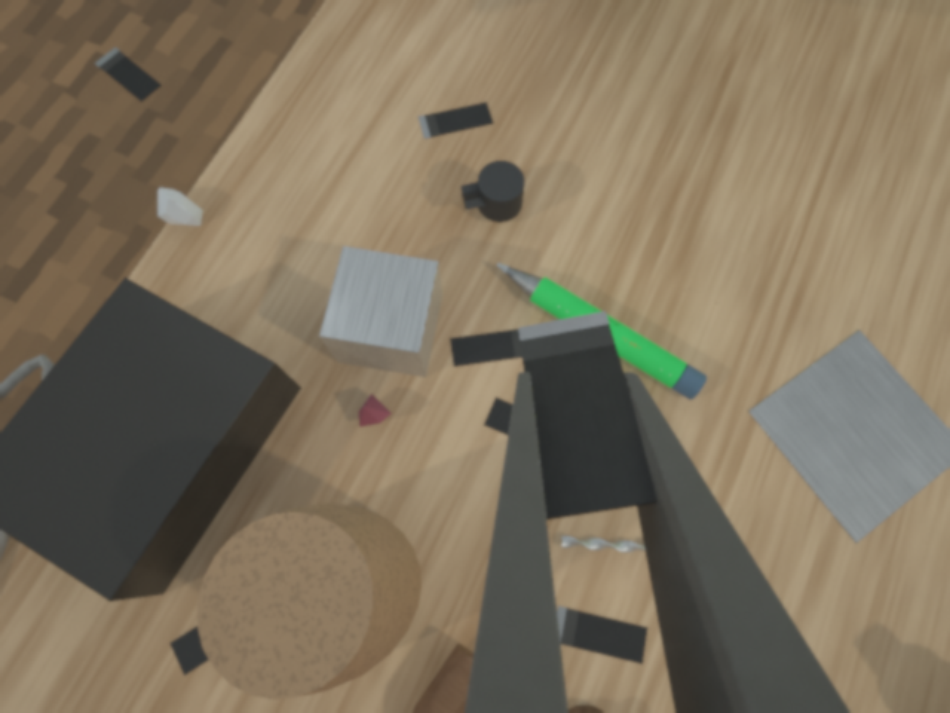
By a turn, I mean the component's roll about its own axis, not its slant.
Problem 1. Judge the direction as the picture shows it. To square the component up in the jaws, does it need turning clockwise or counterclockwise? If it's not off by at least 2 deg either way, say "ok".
Clockwise
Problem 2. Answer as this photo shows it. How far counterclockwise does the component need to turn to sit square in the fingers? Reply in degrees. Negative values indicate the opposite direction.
-12
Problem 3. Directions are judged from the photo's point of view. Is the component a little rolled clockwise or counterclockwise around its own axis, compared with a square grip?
Counterclockwise
